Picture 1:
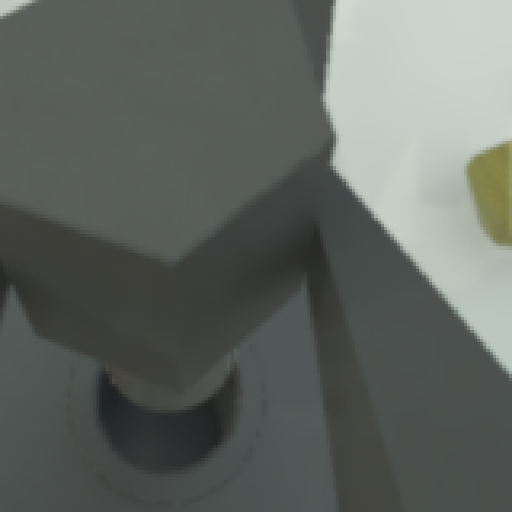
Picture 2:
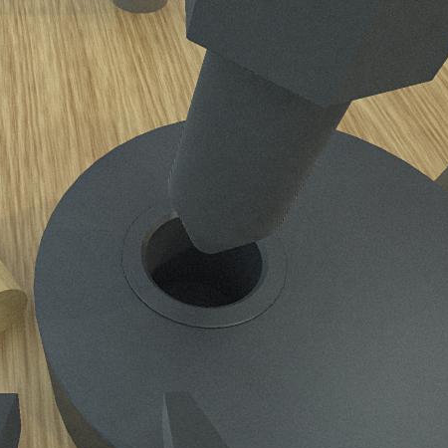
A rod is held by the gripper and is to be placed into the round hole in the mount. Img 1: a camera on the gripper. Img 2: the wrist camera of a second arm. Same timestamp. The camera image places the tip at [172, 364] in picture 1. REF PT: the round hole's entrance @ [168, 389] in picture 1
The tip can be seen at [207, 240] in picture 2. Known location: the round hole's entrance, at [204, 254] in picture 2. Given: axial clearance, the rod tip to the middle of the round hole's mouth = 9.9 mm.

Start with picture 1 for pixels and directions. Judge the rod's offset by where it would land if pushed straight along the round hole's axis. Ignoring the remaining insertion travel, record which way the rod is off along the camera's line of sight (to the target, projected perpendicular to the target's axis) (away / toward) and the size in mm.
Away, 2.6 mm

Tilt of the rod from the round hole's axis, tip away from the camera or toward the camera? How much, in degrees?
away, 3.3°

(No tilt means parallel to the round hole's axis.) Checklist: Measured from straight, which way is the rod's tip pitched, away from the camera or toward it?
The tip is pitched 3.3° away from the camera.

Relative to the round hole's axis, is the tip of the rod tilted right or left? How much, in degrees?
right, 6.8°

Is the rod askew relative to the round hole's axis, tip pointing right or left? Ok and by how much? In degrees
right, 6.8°
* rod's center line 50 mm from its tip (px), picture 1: [165, 279]
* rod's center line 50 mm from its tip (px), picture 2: [271, 90]
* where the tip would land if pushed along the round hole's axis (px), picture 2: [203, 261]
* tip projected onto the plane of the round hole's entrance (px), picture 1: [168, 378]

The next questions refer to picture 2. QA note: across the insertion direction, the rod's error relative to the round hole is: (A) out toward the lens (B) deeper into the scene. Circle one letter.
A

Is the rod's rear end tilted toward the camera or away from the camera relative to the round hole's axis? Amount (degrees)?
away, 1.8°
